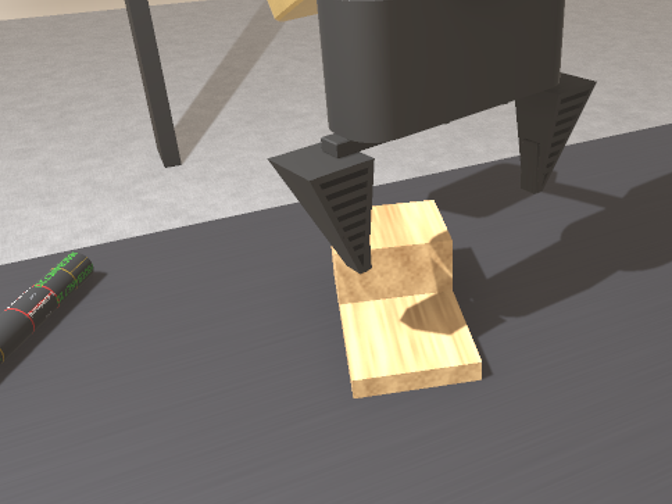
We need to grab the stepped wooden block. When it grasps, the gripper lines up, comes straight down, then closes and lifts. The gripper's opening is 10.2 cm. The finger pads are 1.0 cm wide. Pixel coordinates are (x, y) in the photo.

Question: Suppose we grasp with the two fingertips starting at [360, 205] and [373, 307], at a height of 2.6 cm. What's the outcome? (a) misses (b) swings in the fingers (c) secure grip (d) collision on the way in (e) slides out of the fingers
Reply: c
